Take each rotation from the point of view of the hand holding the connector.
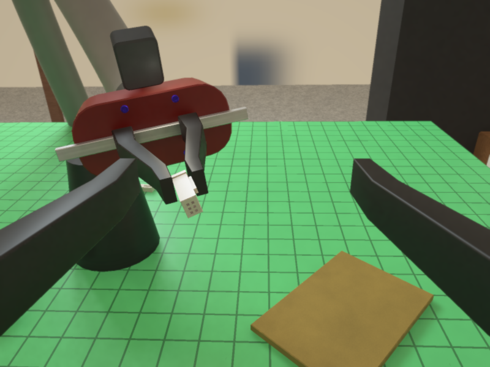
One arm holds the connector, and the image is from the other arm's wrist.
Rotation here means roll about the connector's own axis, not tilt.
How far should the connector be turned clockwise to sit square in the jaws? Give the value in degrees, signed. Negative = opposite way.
-10

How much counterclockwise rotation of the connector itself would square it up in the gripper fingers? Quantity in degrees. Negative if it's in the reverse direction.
+10
